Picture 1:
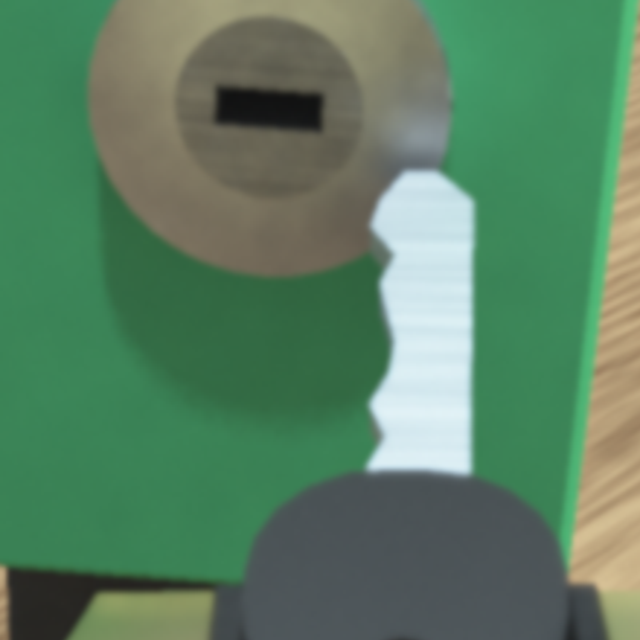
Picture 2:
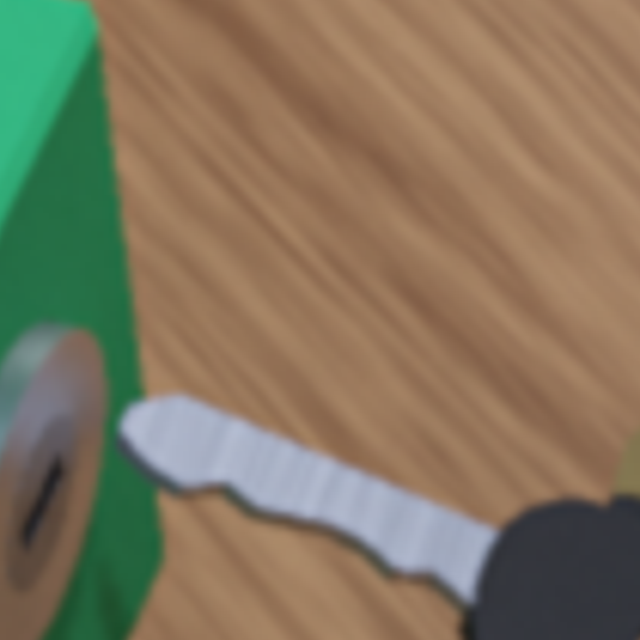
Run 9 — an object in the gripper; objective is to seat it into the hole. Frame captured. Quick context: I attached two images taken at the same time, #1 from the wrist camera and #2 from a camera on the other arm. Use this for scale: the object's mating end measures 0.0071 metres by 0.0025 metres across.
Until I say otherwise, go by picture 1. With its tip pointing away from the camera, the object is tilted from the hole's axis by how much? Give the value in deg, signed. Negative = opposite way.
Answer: -19
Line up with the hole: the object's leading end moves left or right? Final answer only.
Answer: Left
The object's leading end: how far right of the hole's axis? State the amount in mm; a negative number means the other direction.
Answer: 11.3
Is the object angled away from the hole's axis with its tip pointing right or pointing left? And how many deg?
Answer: Left, 4°
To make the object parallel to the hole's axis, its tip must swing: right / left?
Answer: Right
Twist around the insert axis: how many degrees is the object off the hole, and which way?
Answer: 3°, counterclockwise
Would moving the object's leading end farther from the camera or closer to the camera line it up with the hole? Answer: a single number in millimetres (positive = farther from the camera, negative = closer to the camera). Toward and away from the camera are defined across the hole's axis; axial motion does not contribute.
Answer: -2.8
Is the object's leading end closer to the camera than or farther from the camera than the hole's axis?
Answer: Farther
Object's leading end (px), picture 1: (421, 185)
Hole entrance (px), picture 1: (269, 109)
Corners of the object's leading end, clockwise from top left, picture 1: (405, 171), (436, 171), (436, 199), (406, 199)
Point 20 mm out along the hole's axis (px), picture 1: (237, 219)
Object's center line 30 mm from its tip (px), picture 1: (409, 512)
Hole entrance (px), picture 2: (41, 503)
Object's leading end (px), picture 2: (121, 425)
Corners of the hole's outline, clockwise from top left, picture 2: (58, 449), (62, 474), (24, 557), (20, 532)
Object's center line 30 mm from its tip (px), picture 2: (499, 586)
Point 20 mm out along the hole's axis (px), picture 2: (311, 572)
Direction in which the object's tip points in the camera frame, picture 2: [-0.91, -0.39, -0.13]
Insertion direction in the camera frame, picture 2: [-0.96, -0.24, 0.16]
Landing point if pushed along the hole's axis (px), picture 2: (101, 420)
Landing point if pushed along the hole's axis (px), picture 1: (422, 177)
